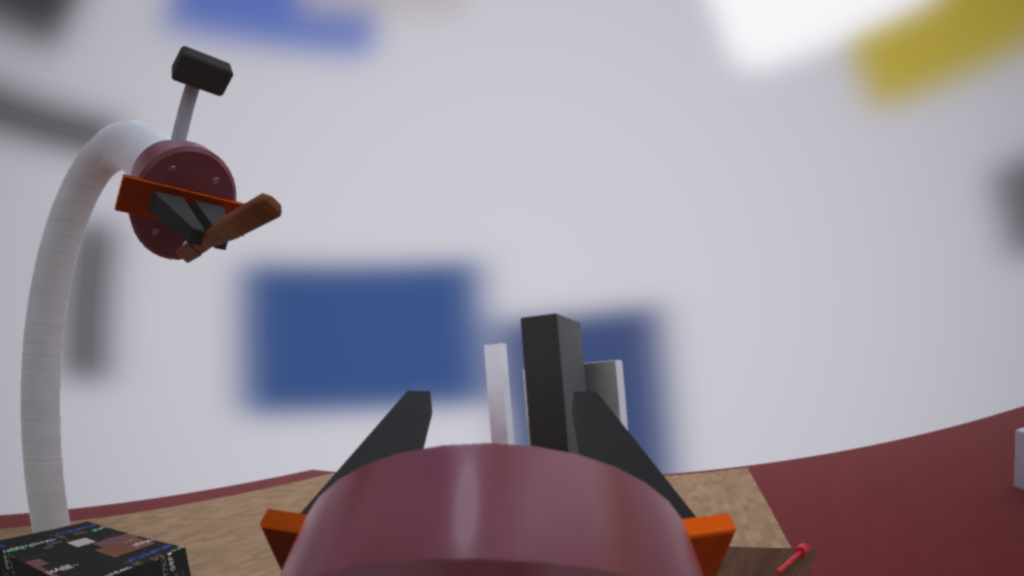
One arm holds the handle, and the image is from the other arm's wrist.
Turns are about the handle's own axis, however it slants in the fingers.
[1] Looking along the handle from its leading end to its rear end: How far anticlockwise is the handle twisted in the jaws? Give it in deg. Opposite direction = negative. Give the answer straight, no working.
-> -29
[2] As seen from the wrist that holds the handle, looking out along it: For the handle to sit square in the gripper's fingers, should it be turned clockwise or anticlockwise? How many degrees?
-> 29° clockwise
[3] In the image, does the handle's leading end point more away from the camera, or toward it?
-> toward
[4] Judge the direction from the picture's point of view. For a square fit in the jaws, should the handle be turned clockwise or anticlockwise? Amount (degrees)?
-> 29° anticlockwise
